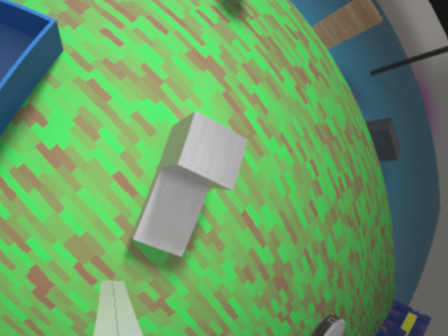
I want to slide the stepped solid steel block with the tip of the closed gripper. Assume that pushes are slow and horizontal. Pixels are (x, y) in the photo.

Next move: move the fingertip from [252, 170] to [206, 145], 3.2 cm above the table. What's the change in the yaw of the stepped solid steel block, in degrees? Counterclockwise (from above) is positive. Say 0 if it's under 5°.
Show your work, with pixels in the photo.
In the photo, it goes mostly left.
The center of mass is at [191, 171].
The push's line passes above the center of mass.
Pushing left, above the center of mass, turns it counterclockwise.
Answer: 20
